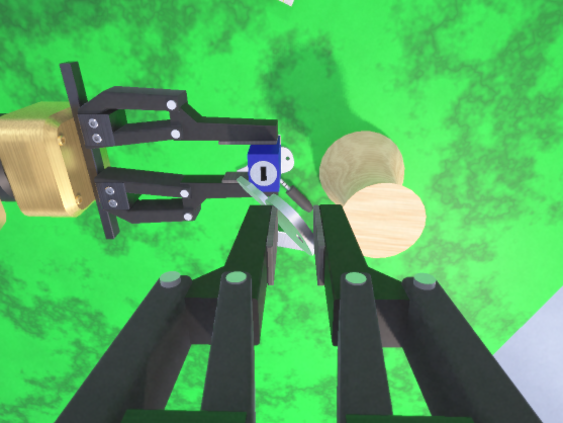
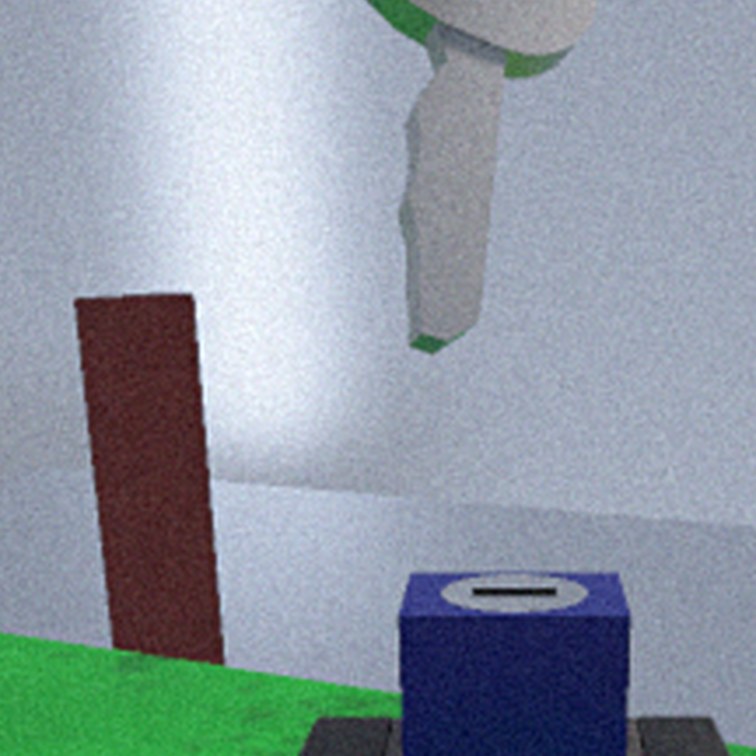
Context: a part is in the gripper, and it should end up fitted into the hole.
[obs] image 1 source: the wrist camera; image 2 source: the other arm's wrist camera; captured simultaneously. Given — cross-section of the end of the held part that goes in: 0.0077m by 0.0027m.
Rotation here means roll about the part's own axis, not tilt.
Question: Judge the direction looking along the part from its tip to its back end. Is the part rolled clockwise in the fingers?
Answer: yes
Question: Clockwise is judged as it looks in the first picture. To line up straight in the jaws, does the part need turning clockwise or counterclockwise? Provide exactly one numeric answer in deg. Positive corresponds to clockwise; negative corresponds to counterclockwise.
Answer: 25
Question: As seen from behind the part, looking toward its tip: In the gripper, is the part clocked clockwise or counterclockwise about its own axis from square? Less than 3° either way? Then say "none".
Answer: counterclockwise
